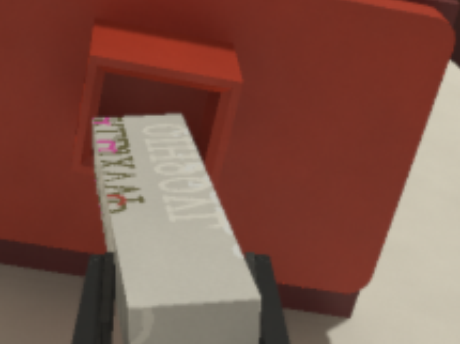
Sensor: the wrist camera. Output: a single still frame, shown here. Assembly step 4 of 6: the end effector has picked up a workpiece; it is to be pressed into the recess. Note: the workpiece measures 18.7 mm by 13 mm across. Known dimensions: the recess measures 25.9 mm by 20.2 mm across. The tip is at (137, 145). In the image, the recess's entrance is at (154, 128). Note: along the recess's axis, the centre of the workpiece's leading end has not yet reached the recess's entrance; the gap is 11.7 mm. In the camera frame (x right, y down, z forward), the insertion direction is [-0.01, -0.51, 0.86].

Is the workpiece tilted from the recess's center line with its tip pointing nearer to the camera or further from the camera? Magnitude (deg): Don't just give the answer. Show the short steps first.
If it were straight, the workpiece would be seen about 24° from end-on
It's seen about 22° from end-on
Its tail end leans 24 - 22 = 2° nearer to the camera, so its tip points further from the camera
So: Further, 2 degrees
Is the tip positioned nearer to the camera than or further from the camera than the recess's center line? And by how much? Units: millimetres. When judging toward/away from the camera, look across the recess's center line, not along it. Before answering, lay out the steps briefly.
Tip at (137, 145), recess at (154, 128)
Gap along the axis ≈ 11.7 mm
Pushed straight in, it lands at (137, 123)
Its miss has a component of 4.5 px nearer to the camera
Scale that way ≈ 4.18 px/mm
Offset = 4.5 / 4.18 = 1.1 mm
So: Nearer, 1.1 mm
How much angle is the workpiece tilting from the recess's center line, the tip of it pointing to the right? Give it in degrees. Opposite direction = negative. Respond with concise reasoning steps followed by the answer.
Tip at (137, 145)
50 mm back along its center line: (168, 251)
If it were straight, that would be at (136, 266)
The difference has a component of 31.8 px to the right
At about 5.96 px/mm, that's 31.8 / 5.96 = 5.3 mm
Its tail end leans asin(5.3 / 50) = 6° that way, so its tip points to the left
So: -6
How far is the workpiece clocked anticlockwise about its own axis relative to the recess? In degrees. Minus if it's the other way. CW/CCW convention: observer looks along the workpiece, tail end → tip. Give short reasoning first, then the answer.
Across its tip, its midline runs from (93, 147) to (181, 142)
Matched to the recess, that would run from (94, 139) to (180, 151)
So it's rolled about 11° anticlockwise
So: 11
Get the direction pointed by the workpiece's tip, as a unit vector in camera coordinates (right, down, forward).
[-0.12, -0.46, 0.88]
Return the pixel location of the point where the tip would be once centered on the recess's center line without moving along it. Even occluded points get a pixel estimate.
(155, 149)
